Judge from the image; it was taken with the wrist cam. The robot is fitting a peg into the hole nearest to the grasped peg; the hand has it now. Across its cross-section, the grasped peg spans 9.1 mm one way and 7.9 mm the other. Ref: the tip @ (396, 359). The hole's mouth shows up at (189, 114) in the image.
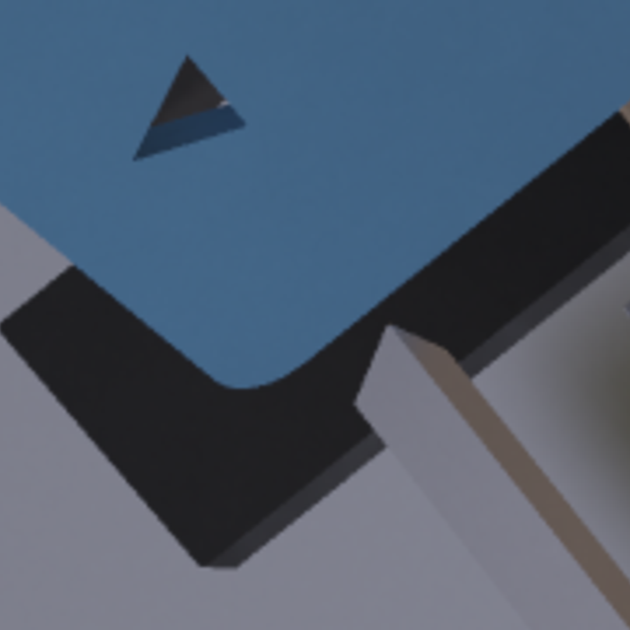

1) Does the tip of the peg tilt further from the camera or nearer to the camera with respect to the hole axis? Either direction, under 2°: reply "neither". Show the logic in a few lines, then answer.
If it were straight, the peg would be seen about 60° from end-on
It's seen about 60° from end-on
Its rear end leans 60 - 60 = 0°
Answer: neither
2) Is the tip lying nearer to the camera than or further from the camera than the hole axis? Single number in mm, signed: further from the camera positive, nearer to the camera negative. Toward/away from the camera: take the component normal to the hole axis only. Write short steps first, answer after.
Tip at (396, 359), hole at (189, 114)
Gap along the axis ≈ 26.3 mm
Pushed straight in, it lands at (219, 133)
Its miss has a component of 32.8 px further from the camera
Scale that way ≈ 8.58 px/mm
Offset = 32.8 / 8.58 = 3.8 mm
Answer: +3.8
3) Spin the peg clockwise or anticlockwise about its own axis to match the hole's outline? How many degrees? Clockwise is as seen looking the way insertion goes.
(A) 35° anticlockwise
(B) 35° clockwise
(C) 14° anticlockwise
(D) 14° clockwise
D
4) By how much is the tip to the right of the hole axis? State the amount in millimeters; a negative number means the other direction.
+1.0
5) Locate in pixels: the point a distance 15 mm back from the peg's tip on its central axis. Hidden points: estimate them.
(503, 495)
